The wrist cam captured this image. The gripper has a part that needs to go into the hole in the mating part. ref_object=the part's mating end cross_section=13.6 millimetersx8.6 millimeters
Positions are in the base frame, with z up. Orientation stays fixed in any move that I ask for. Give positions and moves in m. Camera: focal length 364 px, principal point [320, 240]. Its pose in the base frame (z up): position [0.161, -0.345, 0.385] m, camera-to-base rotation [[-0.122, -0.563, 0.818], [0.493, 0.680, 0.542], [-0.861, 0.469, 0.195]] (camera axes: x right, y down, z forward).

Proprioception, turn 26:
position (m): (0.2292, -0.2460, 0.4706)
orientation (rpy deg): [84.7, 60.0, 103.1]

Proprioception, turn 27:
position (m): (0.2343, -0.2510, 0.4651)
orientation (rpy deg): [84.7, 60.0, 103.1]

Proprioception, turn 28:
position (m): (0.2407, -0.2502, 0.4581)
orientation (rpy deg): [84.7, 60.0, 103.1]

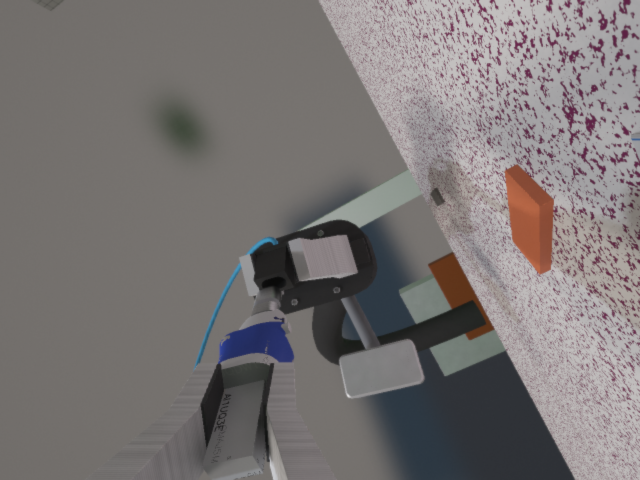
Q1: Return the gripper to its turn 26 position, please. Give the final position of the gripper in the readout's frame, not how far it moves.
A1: (0.2292, -0.2460, 0.4706)
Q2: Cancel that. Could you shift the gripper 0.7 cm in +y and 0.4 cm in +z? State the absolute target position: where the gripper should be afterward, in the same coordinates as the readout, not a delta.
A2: (0.2407, -0.2432, 0.4621)
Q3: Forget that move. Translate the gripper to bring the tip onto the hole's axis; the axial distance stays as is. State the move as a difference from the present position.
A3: (-0.0002, 0.0006, -0.0017)
